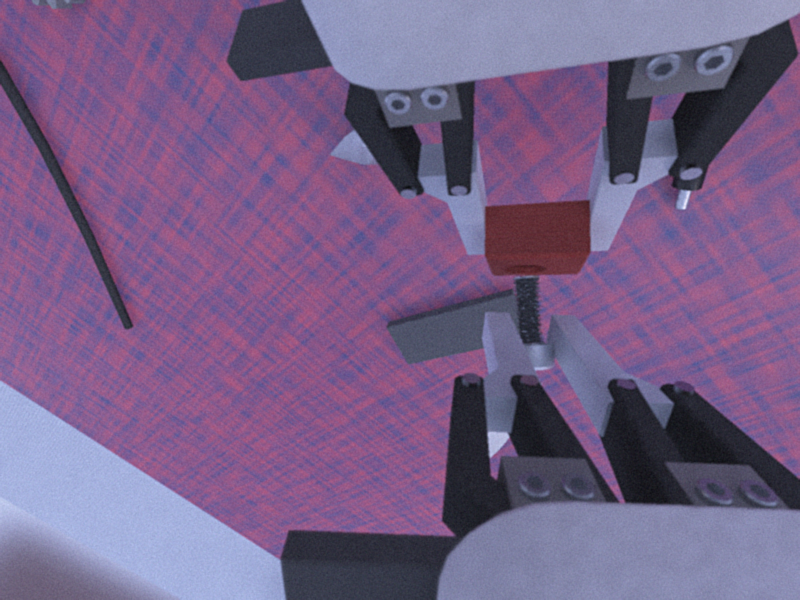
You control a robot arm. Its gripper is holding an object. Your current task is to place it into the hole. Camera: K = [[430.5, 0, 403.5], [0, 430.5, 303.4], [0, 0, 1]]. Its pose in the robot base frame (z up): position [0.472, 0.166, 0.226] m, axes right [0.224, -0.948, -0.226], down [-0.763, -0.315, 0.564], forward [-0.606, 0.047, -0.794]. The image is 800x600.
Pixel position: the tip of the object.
x=526, y=276

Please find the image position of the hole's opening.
x=525, y=269

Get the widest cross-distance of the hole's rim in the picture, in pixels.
31 px

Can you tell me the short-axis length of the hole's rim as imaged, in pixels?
6 px

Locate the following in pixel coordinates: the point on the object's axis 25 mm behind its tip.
x=530, y=347

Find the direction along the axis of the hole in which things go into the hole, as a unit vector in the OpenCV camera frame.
[0.04, -0.99, 0.13]

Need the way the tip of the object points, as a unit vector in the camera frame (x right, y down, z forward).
[-0.06, -1.00, 0.04]

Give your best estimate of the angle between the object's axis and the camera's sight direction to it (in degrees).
85°

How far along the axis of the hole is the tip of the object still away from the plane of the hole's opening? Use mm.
3 mm

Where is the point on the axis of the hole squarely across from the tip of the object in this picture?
x=525, y=277

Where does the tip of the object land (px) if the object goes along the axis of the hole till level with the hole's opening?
x=526, y=268

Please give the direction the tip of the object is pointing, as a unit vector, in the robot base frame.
[0.72, 0.37, -0.58]

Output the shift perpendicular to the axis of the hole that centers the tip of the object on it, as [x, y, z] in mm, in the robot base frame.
[-1.1, 0.0, -1.1]

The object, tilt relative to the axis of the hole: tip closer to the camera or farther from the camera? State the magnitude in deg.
Closer, 7°

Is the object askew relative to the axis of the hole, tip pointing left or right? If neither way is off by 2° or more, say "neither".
Left

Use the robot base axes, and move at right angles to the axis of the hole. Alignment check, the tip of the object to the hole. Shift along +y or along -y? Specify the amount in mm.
0 mm
